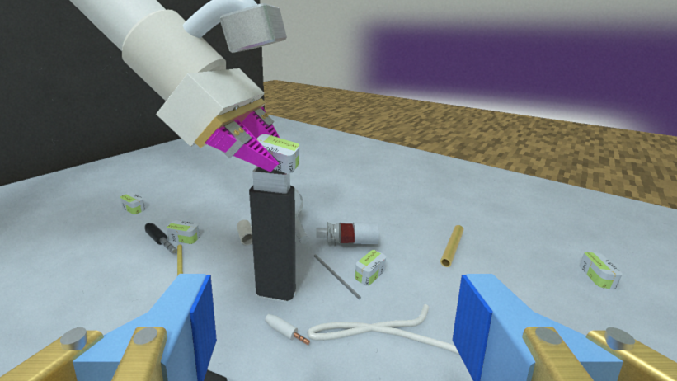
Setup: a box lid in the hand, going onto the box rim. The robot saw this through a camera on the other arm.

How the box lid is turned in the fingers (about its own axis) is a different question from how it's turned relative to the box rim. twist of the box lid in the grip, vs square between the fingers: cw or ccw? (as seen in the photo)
cw
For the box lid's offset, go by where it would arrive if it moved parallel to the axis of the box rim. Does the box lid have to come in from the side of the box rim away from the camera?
No
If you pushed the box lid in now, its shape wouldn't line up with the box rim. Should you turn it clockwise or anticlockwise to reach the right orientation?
Turn it anticlockwise.
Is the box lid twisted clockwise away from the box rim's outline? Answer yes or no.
Yes
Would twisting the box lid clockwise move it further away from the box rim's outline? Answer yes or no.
Yes
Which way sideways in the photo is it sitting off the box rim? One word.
right
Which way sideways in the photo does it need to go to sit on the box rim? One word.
left
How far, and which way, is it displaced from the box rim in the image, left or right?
4 mm right
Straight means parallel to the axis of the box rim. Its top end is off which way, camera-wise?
Toward the camera.
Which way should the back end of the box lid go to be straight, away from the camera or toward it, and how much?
Away from the camera, 15 degrees.
